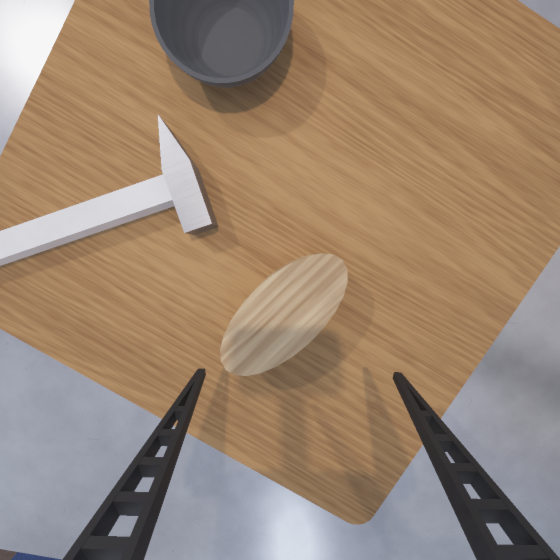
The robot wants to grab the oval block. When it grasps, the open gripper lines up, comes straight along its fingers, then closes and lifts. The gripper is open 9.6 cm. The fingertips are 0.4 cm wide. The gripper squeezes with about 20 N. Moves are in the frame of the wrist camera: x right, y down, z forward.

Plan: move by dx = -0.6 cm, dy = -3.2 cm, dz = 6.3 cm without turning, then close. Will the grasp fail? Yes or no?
No

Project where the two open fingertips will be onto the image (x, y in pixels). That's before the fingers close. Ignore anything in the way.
(220, 300) and (348, 302)

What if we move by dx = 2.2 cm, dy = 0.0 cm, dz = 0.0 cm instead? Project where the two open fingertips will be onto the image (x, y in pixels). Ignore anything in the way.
(249, 371) and (436, 375)

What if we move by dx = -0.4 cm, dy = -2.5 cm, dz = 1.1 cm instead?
(203, 320) and (376, 323)
